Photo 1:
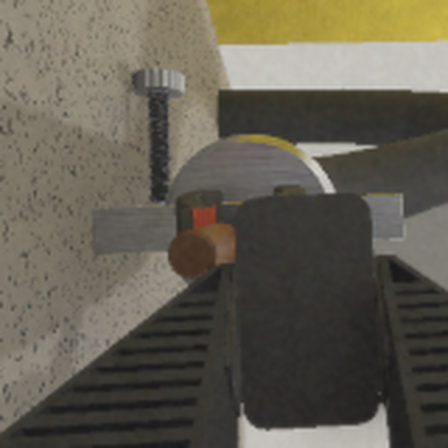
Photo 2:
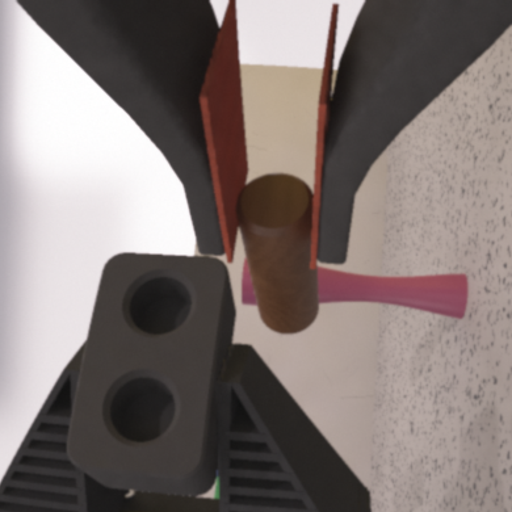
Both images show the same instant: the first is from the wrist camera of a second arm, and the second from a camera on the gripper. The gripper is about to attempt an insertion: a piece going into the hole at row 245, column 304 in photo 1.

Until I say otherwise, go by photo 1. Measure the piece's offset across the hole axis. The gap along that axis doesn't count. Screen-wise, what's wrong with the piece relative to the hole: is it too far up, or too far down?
It's too far down on the screen.

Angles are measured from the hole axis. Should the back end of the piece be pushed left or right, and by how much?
Left, 2.8°

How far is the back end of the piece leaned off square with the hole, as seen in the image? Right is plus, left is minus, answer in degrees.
2.8°

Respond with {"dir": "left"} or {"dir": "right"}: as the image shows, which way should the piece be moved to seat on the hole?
{"dir": "right"}
